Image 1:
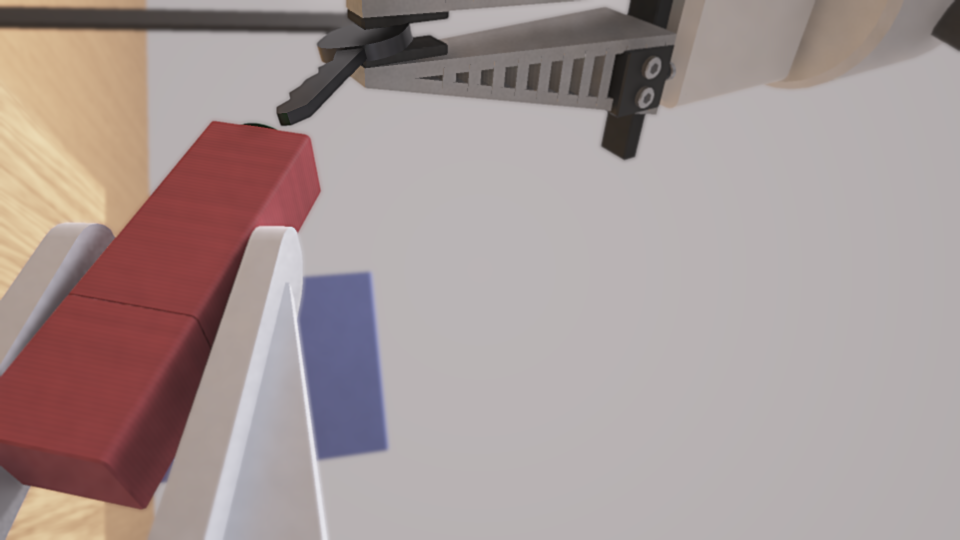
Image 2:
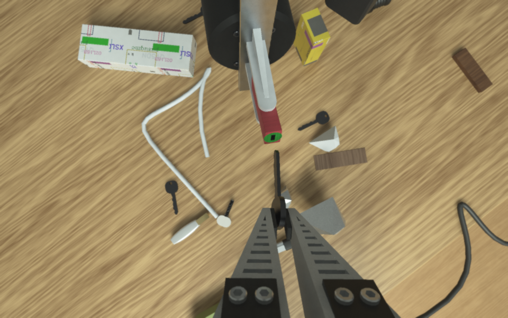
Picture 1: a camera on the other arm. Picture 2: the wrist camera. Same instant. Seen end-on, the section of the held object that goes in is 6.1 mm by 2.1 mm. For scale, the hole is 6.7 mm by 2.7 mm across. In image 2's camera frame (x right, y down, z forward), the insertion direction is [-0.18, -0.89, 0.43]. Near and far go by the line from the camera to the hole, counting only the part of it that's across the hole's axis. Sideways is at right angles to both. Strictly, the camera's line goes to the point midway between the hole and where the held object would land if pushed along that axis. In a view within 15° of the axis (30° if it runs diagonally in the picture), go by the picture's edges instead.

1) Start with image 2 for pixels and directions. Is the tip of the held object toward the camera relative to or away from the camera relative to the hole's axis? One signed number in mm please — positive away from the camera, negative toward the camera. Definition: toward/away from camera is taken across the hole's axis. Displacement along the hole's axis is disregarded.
1.3

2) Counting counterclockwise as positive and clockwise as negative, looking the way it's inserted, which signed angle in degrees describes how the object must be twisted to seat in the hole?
12.5°

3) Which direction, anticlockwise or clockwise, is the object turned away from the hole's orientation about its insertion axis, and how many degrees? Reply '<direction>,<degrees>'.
clockwise,12.5

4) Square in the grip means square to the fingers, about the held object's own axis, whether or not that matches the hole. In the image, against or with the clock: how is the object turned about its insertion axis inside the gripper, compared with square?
with the clock

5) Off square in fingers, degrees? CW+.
+12.5°

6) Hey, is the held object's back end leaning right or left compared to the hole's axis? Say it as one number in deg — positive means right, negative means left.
-10.5

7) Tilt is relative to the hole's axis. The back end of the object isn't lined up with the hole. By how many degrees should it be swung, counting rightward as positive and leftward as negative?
+10.5°
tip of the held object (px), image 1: (283, 119)
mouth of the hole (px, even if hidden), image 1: (267, 158)
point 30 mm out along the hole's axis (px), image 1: (337, 54)
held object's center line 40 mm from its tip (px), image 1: (365, 41)
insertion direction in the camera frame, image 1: [-0.19, 0.72, -0.67]
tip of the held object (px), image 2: (276, 150)
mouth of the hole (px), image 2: (272, 137)
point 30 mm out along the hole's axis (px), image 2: (283, 180)
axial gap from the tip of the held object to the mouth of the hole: 9.2 mm
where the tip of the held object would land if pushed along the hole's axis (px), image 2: (273, 138)
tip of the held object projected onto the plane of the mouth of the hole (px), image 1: (258, 155)
